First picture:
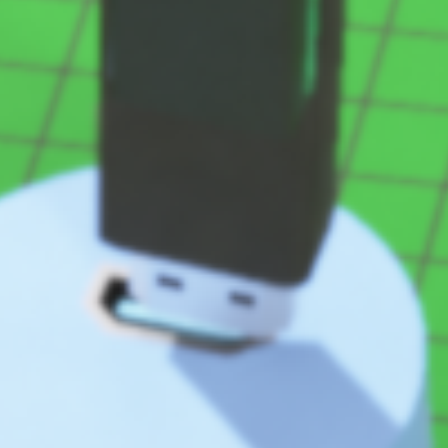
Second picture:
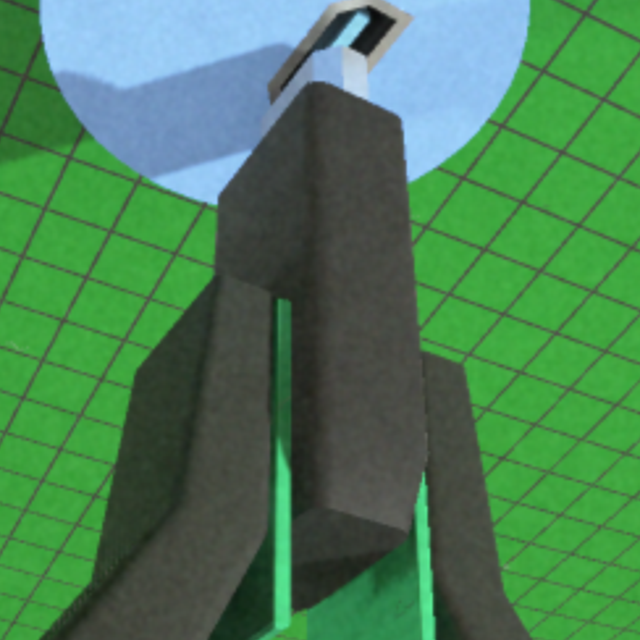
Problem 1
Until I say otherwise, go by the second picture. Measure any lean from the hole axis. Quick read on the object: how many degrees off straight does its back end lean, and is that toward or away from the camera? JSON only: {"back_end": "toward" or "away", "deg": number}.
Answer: {"back_end": "away", "deg": 6}
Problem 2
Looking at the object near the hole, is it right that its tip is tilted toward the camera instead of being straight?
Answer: Yes
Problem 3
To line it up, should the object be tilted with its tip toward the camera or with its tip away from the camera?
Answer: Tilt it 6° with its tip away from the camera.
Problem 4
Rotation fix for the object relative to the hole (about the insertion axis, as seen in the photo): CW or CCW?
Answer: CW
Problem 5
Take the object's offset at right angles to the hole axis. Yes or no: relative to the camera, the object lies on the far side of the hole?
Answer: Yes
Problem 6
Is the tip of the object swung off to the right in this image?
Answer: Yes.
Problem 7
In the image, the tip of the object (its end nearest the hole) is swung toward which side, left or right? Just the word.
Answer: right
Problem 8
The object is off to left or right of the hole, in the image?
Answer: Left
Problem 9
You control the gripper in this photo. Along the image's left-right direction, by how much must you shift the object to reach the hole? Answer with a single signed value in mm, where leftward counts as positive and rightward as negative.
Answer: -2.5 mm
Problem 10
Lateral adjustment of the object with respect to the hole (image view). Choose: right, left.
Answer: Right
